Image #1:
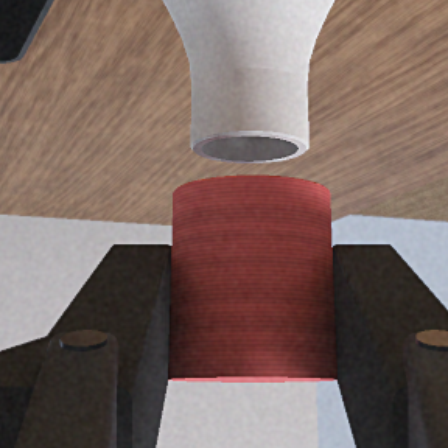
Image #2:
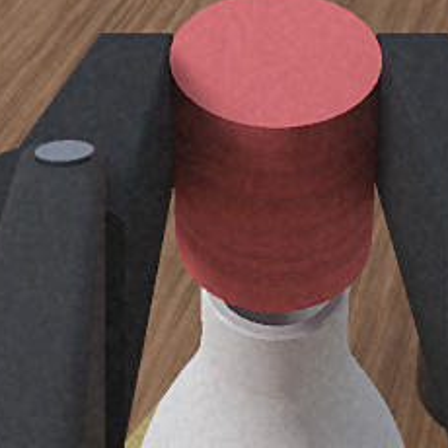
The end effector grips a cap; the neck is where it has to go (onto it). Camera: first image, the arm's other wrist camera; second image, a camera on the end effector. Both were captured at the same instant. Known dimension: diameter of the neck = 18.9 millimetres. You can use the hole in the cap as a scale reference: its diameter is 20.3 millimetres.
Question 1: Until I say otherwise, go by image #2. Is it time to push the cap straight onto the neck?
Yes. It's lined up and straight, so guide it straight on.
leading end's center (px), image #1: [251, 192]
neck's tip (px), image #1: [249, 149]
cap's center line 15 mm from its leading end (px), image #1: [252, 292]
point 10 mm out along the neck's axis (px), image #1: [250, 212]
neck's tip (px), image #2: [275, 274]
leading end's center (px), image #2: [273, 231]
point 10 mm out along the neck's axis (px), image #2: [275, 214]
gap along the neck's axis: 7 mm
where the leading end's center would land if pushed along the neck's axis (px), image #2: [273, 272]
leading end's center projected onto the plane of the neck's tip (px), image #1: [251, 149]
